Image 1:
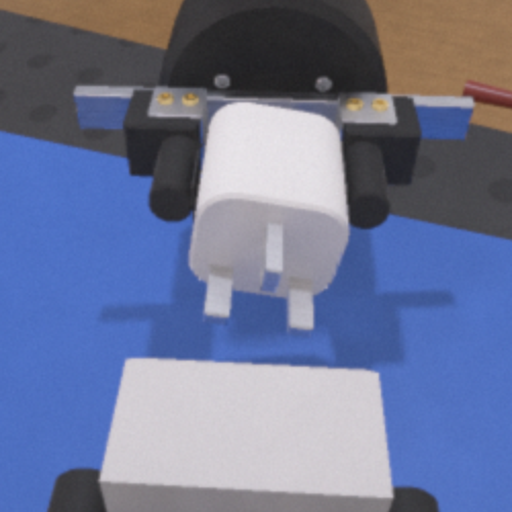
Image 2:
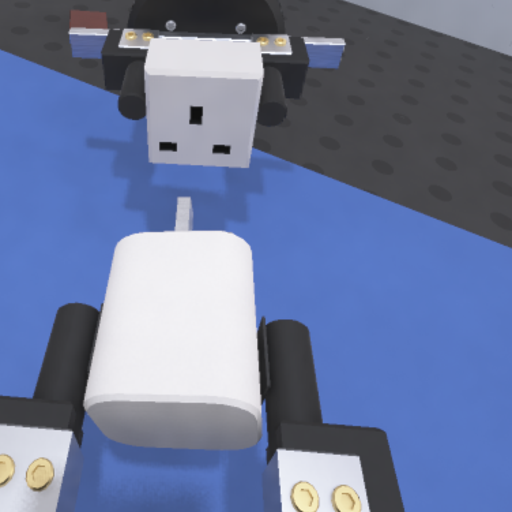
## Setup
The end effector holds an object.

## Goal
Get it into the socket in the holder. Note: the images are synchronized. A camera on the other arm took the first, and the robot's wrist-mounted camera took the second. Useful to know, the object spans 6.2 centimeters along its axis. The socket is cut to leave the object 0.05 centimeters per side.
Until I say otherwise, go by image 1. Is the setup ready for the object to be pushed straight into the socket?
No. Roll the object 8° clockwise, as seen from its tail end. Shift the object 4.6 mm toward the viewer. Then push it straight in.
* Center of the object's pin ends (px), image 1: [265, 302]
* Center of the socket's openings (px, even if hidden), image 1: [257, 440]
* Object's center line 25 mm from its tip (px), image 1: [267, 233]
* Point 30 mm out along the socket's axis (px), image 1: [262, 323]
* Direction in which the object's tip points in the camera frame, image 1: [-0.05, 0.67, -0.74]
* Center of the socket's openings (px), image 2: [195, 130]
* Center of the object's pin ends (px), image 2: [188, 218]
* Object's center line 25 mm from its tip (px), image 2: [184, 285]
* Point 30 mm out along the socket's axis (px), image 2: [192, 186]
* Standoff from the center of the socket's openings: 40.5 mm
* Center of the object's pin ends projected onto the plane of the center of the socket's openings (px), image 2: [193, 139]
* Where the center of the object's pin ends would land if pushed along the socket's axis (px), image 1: [259, 452]
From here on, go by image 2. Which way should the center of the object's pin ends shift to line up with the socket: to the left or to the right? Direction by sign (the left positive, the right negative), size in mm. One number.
-0.4
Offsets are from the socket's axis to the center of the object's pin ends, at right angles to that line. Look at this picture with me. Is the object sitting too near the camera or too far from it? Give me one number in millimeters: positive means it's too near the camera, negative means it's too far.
-4.6 mm
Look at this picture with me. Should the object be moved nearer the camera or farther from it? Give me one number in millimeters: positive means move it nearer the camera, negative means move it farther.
+4.6 mm
